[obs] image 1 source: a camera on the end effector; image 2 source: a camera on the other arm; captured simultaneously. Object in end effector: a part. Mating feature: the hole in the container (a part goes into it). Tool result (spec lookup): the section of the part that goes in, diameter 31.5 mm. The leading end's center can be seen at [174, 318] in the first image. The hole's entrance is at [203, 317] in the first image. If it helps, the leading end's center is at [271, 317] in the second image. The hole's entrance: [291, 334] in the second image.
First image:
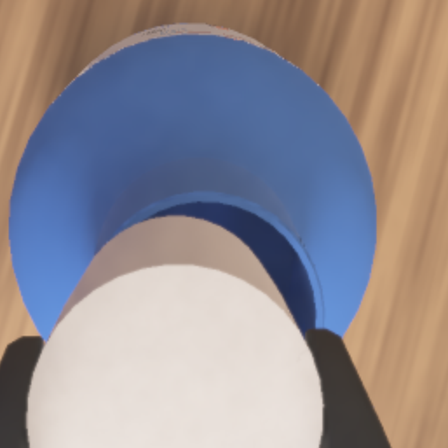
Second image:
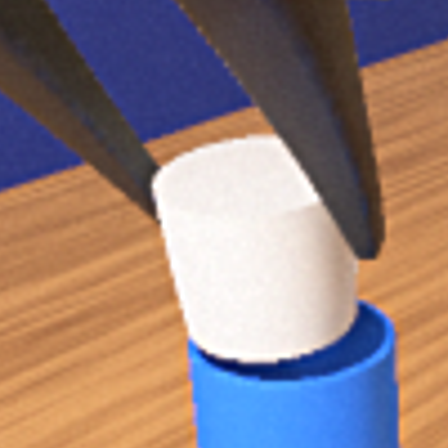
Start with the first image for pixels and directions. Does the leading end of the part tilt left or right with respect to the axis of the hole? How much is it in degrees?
0°

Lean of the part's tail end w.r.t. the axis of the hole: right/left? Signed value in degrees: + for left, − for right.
0

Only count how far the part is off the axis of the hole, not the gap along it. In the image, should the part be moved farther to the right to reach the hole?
Yes

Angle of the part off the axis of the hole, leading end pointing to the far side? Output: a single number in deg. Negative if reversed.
-3

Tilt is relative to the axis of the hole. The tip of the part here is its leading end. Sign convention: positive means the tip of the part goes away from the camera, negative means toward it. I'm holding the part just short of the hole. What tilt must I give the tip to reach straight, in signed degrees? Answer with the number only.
3

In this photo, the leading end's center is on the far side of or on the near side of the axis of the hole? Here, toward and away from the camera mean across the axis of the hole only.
near side
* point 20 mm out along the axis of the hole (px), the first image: [209, 375]
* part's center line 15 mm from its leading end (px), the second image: [262, 237]
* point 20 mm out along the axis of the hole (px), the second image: [284, 224]
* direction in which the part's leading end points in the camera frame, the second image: [0.09, 0.91, 0.41]
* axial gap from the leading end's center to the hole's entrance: 2.1 mm
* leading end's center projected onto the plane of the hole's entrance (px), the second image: [272, 328]
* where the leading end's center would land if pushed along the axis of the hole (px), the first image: [174, 313]

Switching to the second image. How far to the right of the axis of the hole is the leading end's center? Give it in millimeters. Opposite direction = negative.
-3.2

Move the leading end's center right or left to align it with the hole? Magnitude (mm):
3.2 mm right
